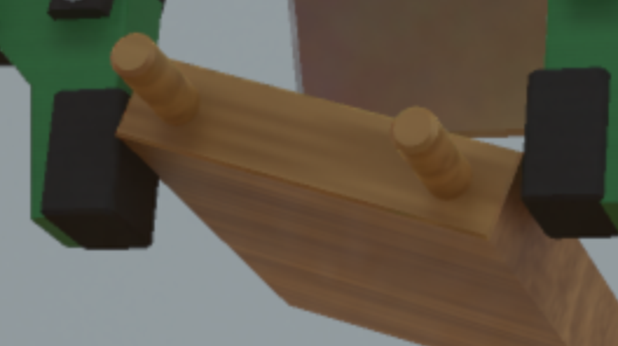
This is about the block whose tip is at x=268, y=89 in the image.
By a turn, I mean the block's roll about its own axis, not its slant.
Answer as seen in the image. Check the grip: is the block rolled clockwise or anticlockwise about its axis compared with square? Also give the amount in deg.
Clockwise, 17°
